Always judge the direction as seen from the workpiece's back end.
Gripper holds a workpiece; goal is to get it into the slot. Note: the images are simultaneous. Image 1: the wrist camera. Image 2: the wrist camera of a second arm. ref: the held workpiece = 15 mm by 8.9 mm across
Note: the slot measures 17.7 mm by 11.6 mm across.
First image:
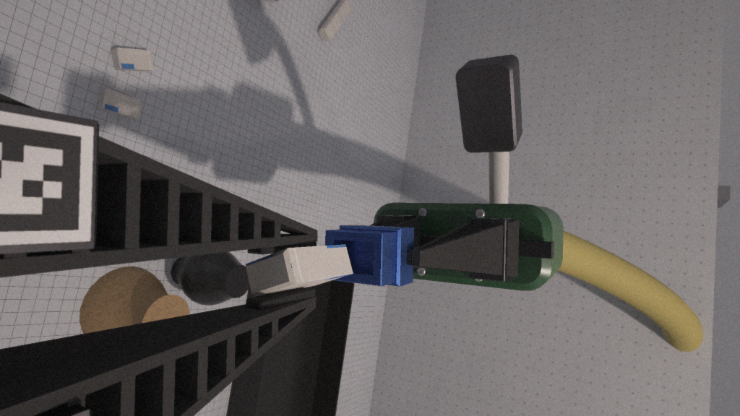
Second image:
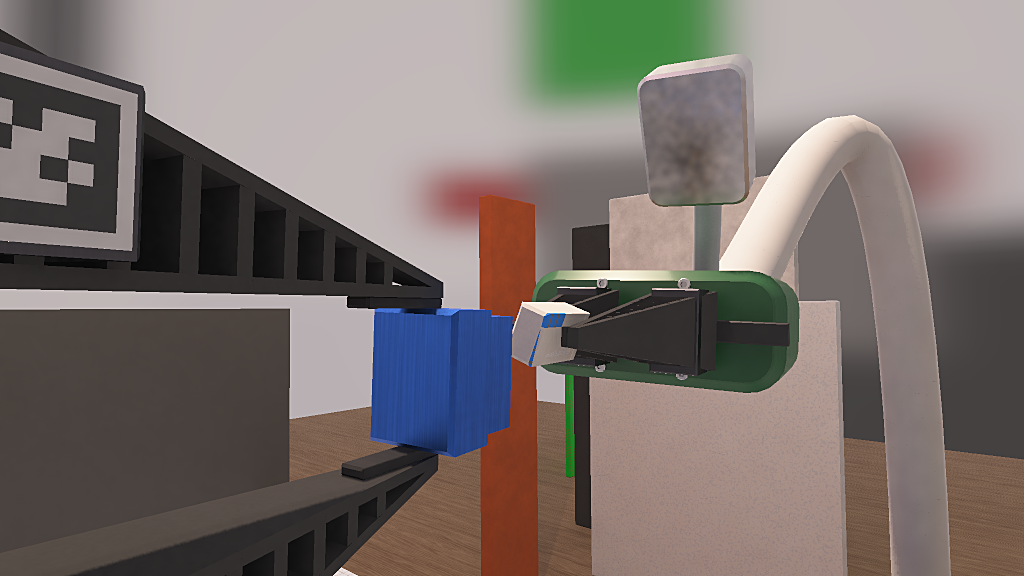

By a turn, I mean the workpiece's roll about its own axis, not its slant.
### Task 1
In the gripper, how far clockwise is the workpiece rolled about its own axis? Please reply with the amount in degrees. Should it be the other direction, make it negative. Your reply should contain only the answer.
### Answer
-20
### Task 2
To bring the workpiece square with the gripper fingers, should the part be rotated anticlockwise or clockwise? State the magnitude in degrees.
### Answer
Clockwise, 20°
